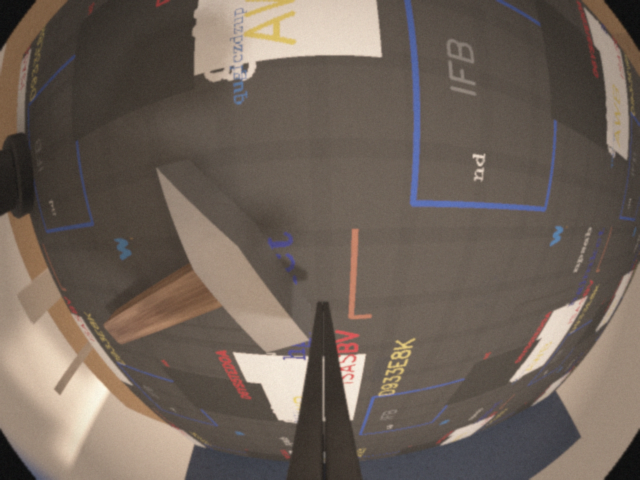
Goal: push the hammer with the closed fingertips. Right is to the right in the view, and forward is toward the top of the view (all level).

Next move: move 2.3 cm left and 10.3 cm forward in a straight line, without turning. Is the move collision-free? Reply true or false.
true
